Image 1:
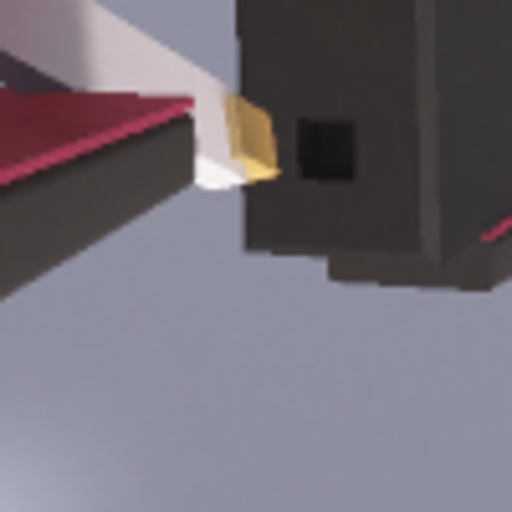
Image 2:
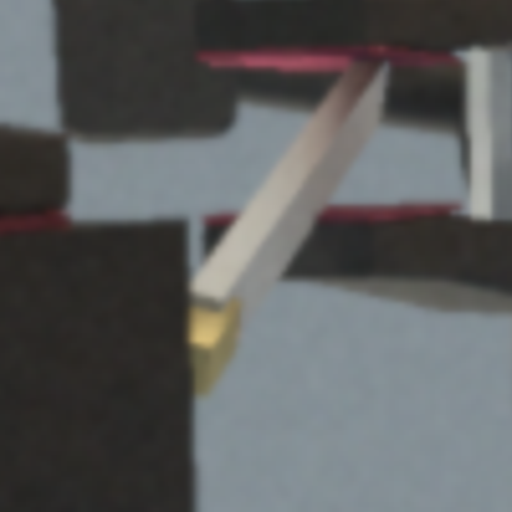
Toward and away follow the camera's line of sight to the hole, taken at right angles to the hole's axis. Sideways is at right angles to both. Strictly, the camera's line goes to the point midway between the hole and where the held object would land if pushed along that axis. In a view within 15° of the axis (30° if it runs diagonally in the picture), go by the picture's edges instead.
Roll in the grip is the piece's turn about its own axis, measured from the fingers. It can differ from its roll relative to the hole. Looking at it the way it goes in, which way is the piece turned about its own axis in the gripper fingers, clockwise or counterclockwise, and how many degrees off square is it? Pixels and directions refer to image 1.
16° counterclockwise

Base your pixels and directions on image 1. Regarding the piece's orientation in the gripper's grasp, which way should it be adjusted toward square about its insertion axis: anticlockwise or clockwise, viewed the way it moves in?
Clockwise

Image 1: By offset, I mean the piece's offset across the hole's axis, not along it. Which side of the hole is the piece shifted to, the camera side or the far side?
The camera side, 2 mm.

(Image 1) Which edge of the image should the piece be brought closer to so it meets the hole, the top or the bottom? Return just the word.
bottom

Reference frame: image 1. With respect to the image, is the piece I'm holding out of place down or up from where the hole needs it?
up

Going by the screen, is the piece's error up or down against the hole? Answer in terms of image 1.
The error is up on the screen.

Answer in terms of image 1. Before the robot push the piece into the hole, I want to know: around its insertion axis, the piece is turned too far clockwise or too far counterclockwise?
Too far counterclockwise

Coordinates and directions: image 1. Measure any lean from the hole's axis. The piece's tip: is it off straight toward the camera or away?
Away, by 12°.

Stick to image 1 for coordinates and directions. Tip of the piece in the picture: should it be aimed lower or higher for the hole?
higher

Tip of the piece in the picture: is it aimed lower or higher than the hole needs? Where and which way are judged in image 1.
lower

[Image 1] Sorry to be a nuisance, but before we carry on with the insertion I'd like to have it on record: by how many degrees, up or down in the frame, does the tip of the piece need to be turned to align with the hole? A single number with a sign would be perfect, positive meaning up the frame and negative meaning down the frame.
+19°
